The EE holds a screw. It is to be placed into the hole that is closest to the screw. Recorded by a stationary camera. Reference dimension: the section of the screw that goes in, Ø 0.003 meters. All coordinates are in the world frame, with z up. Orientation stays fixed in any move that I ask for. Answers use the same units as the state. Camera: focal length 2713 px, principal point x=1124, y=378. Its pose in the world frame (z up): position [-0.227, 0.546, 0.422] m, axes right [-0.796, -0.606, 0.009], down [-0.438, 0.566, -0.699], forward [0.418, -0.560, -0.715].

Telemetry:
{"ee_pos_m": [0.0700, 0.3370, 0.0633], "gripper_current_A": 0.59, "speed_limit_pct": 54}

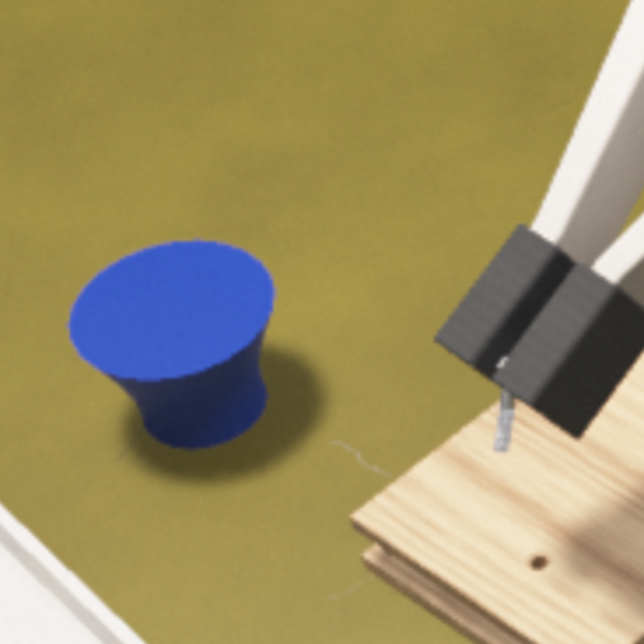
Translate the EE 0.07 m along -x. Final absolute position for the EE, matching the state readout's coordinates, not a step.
[0.0000, 0.3370, 0.0633]

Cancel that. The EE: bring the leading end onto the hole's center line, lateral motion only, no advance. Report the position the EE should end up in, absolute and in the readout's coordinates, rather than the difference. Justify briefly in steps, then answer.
Now at [0.0700, 0.3370, 0.0633]
Move by [-0.0008, -0.0022, 0.0000]
x: 0.0700 - 0.0008 = 0.0692
y: 0.3370 - 0.0022 = 0.3348
z: 0.0633 + 0.0000 = 0.0633
=> [0.0692, 0.3348, 0.0633]

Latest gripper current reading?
0.59 A
